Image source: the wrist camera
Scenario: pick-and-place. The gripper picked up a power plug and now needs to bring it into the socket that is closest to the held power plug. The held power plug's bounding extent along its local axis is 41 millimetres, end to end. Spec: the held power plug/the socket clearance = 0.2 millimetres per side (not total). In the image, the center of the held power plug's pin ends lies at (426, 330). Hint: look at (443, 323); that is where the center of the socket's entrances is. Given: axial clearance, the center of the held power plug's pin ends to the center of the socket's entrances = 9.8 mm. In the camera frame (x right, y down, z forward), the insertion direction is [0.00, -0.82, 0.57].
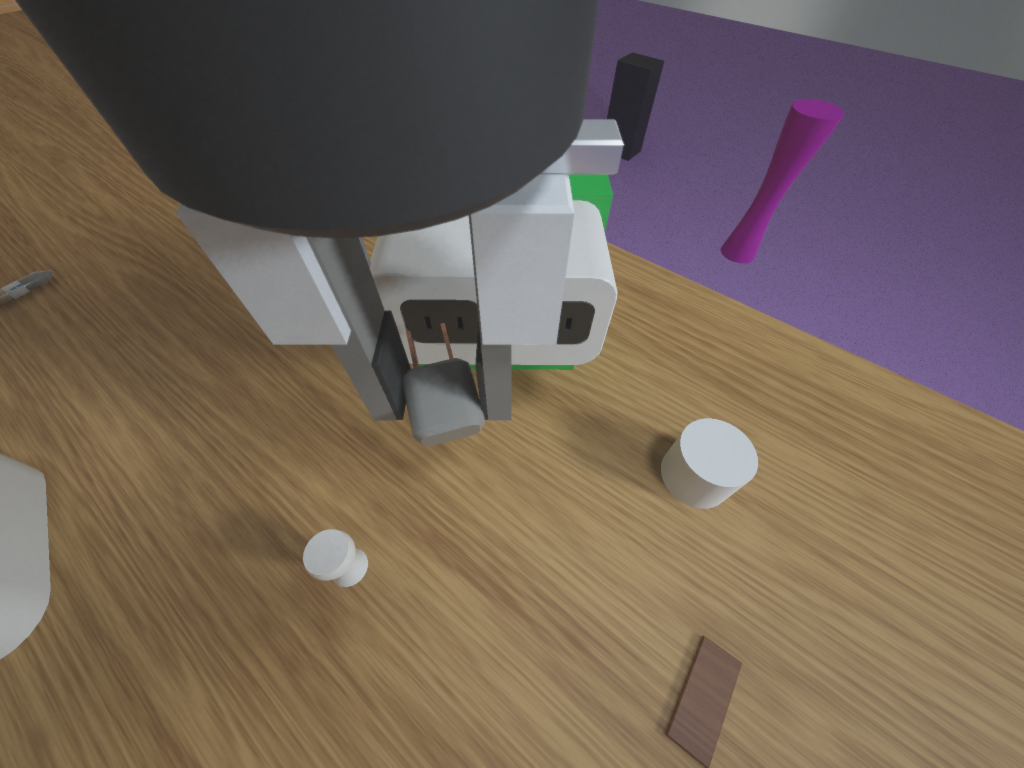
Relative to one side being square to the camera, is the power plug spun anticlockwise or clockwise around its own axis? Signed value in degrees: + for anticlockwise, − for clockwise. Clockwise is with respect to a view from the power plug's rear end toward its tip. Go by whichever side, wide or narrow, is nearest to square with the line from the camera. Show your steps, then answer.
Across its tip, its midline runs from (407, 335) to (445, 326)
Square to the camera, that would run from (407, 334) to (445, 327)
So it's rolled about 2° anticlockwise
Answer: 2
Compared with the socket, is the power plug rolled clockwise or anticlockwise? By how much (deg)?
1 degree anticlockwise
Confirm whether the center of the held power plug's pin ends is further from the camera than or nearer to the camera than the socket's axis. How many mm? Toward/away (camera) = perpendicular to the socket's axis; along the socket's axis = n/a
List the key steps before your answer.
Tip at (426, 330), socket at (443, 323)
Gap along the axis ≈ 9.8 mm
Pushed straight in, it lands at (429, 312)
Its miss has a component of 8.8 px nearer to the camera
Scale that way ≈ 1.77 px/mm
Offset = 8.8 / 1.77 = 5.0 mm
Answer: 5.0 mm nearer
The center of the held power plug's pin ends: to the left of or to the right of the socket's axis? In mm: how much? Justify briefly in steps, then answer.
Tip at (426, 330), socket at (443, 323)
Gap along the axis ≈ 9.8 mm
Pushed straight in, it lands at (429, 312)
Its miss has a component of 15.7 px to the left
Scale that way ≈ 2.61 px/mm
Offset = 15.7 / 2.61 = 6.0 mm
Answer: 6.0 mm left
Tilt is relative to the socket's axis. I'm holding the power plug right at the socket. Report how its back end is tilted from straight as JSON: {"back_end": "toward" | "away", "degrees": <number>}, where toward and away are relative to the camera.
{"back_end": "away", "degrees": 9}
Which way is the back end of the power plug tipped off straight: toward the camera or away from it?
The back end is tipped away from the camera.
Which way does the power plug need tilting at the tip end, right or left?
Right
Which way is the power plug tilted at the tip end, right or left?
Left
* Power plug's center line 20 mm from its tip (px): (437, 378)
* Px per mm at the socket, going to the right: 2.6
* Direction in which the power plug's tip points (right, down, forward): [-0.28, -0.89, 0.36]
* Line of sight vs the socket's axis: 47 degrees
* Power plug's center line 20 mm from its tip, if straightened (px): (419, 374)
